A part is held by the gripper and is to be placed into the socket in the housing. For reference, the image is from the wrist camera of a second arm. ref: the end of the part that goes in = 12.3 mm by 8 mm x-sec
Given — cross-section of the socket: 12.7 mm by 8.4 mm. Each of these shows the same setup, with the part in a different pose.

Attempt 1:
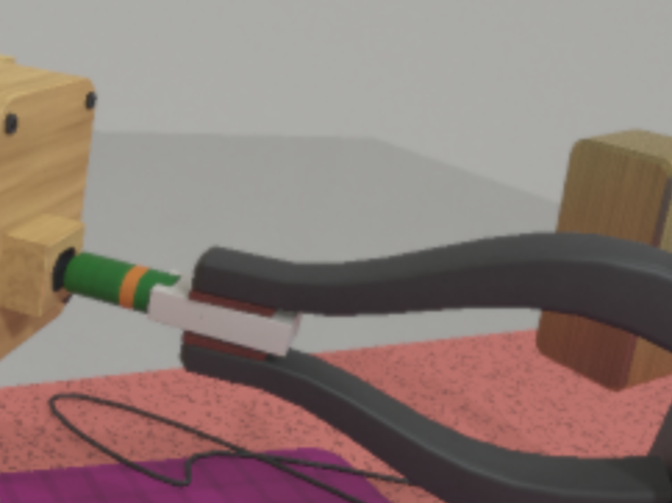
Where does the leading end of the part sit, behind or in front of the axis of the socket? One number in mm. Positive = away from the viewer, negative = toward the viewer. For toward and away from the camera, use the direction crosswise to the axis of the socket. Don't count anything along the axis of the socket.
-0.1
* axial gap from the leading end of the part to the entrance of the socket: 2.7 mm

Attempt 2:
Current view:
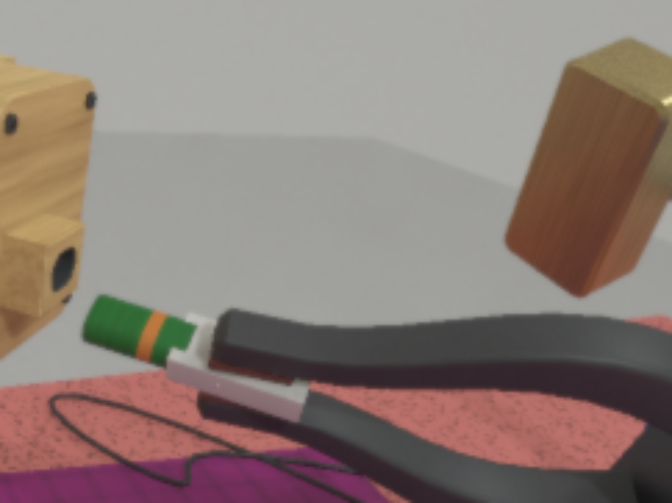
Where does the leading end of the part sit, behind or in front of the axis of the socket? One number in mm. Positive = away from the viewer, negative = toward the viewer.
2.4
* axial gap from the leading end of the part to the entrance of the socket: 8.3 mm

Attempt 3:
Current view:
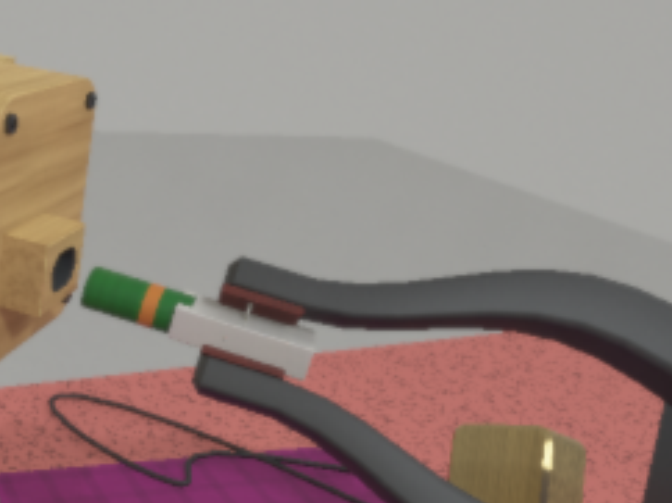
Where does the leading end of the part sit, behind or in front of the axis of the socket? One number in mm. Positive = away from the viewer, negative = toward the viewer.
-1.5
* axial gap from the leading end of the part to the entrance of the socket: 7.0 mm
